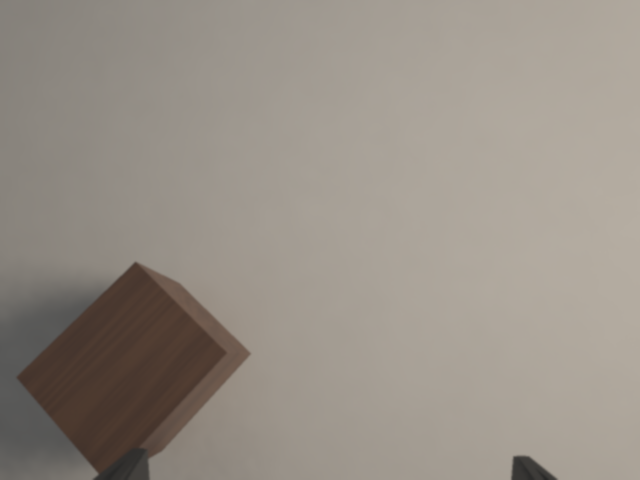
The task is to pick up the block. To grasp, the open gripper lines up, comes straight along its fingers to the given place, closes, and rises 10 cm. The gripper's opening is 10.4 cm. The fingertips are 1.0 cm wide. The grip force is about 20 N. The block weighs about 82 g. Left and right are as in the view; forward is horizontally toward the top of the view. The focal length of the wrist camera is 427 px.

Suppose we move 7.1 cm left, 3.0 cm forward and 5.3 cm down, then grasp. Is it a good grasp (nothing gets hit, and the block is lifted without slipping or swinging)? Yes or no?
Yes

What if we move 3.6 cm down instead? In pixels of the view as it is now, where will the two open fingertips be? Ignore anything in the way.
(188, 440) and (470, 445)

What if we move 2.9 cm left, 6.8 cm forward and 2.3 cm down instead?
(116, 253) and (387, 255)

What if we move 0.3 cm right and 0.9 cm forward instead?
(161, 431) and (517, 437)

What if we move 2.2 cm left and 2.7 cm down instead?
(119, 444) and (416, 450)
